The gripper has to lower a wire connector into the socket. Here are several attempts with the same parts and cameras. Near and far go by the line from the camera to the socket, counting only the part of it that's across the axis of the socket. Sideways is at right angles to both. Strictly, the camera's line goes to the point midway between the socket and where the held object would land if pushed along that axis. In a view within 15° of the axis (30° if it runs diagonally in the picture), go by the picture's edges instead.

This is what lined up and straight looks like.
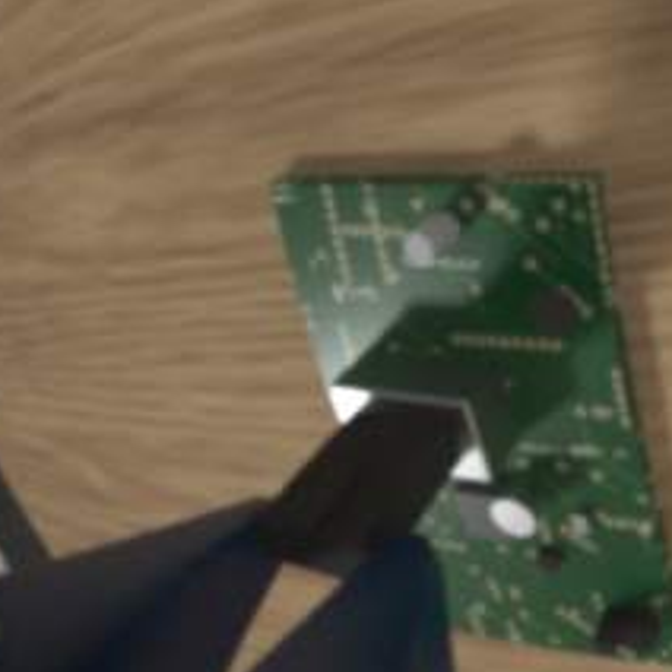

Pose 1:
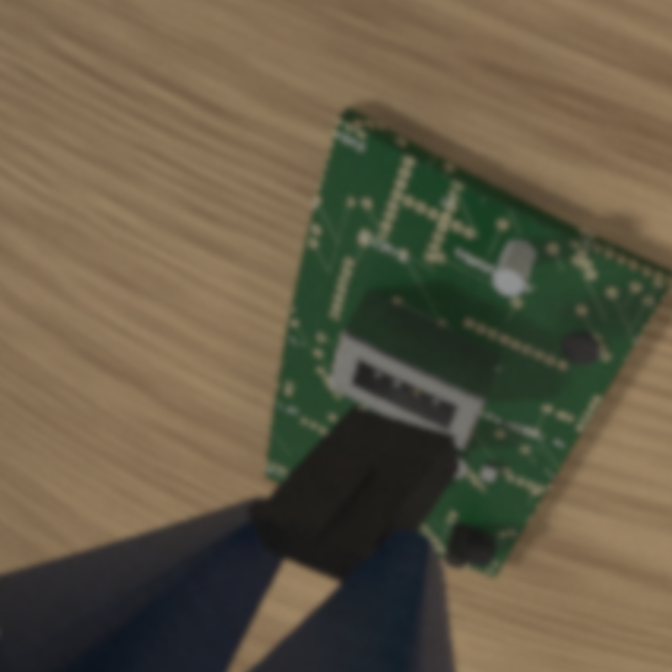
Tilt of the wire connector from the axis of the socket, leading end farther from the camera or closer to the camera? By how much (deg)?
Farther, 3°

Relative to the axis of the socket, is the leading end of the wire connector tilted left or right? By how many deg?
Right, 13°

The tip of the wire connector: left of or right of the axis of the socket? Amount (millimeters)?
Right, 2.3 mm

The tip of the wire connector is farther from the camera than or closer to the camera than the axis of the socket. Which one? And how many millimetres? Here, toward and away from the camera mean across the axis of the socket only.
Closer, 4.3 mm

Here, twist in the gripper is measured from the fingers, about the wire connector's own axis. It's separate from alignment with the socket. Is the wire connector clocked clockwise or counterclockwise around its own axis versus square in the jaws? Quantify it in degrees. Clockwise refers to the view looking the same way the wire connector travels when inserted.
Clockwise, 9°
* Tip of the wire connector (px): [406, 435]

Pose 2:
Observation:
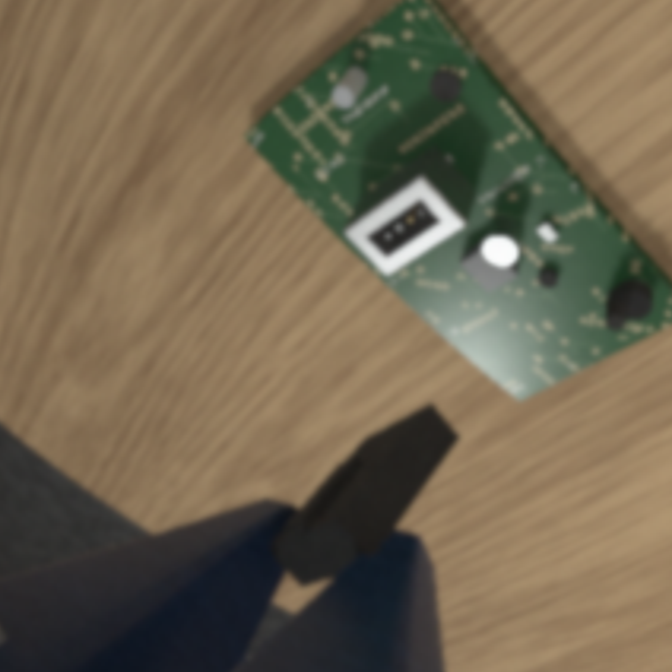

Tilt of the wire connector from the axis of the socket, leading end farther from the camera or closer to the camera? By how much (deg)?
Farther, 7°

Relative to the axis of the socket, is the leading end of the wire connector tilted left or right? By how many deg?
Right, 20°

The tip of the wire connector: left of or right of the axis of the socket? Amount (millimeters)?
Right, 10.2 mm

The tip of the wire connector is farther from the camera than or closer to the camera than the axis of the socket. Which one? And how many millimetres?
Closer, 9.4 mm

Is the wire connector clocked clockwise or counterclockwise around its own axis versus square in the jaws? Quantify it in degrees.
Counterclockwise, 29°
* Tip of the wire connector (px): [411, 436]

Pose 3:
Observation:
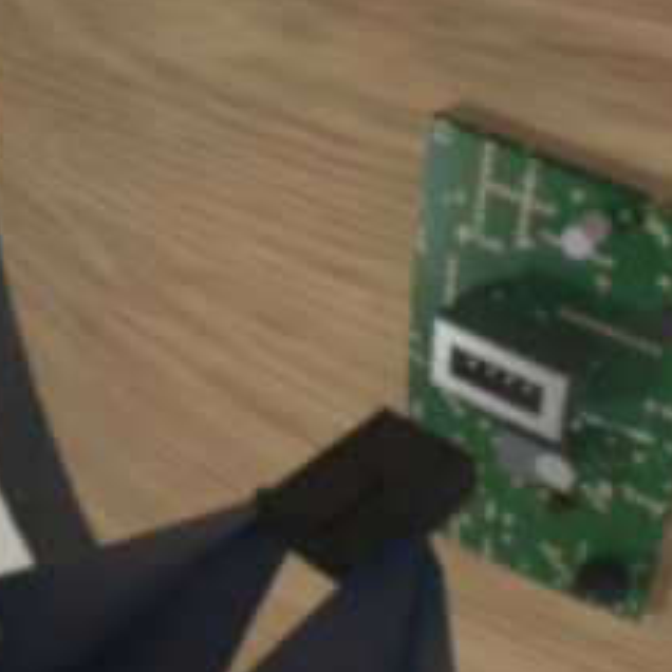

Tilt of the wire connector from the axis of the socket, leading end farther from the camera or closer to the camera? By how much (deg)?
Closer, 4°

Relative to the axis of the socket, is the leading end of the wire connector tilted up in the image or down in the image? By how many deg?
Down, 5°

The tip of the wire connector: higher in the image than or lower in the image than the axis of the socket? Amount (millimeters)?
Higher, 0.1 mm

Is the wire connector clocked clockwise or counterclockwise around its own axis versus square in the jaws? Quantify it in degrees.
Clockwise, 13°
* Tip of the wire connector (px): [432, 445]

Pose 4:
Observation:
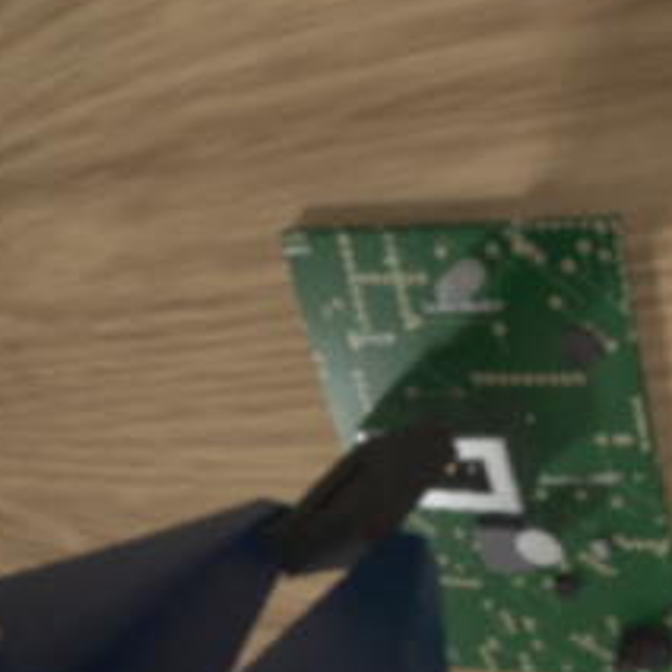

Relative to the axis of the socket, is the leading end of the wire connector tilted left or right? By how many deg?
Right, 6°

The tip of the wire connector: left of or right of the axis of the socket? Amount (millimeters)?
Left, 4.9 mm

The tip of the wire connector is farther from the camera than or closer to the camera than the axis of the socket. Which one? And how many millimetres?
Closer, 2.1 mm

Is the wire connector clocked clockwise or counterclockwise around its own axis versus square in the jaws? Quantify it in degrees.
Counterclockwise, 21°
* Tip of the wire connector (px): [408, 446]

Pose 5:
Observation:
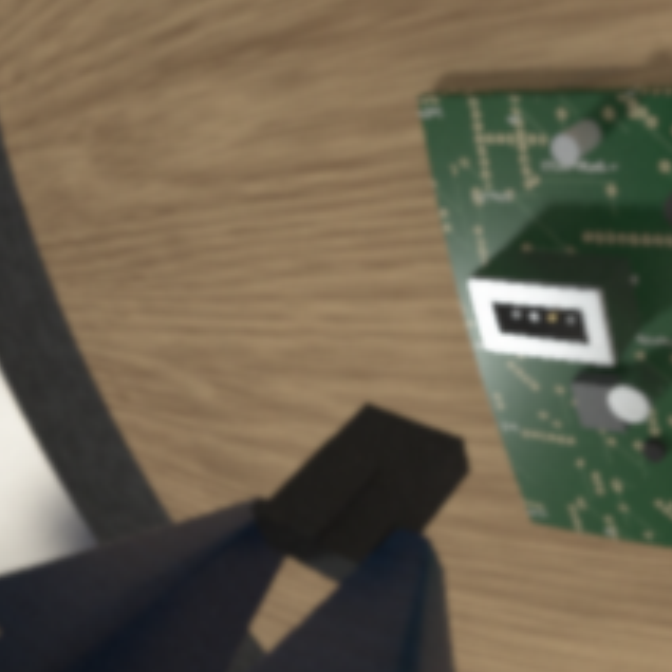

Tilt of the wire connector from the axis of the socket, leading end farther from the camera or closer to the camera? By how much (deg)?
0°

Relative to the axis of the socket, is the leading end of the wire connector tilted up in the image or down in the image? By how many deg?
0°

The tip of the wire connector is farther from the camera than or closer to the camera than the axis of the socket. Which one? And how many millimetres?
Farther, 7.9 mm

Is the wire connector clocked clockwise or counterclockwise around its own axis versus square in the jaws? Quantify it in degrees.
Clockwise, 9°
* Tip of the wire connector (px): [418, 434]

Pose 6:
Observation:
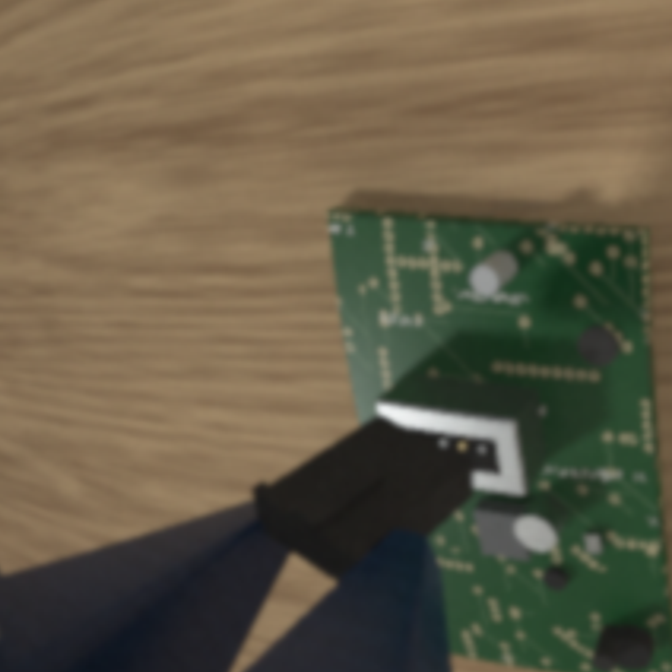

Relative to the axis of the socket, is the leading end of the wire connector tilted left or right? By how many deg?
Right, 10°

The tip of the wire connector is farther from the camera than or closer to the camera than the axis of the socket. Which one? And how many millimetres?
Closer, 4.3 mm

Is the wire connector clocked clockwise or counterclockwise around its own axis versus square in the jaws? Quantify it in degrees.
Clockwise, 15°
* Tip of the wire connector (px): [427, 453]

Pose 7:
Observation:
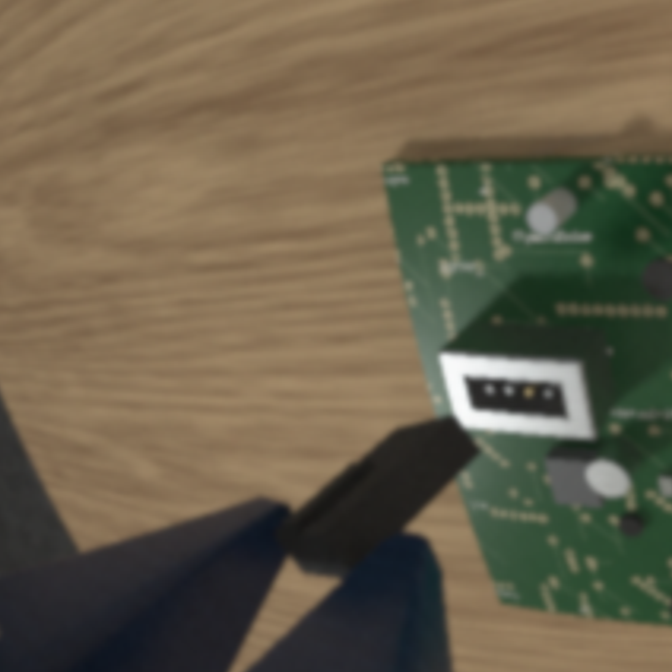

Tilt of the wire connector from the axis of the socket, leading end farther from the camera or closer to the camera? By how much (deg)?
Closer, 15°

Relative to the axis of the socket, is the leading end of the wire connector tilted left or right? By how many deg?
Right, 6°

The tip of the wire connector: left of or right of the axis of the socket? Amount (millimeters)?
Left, 4.2 mm

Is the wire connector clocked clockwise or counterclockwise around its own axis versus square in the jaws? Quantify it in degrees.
Counterclockwise, 26°
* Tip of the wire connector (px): [437, 437]
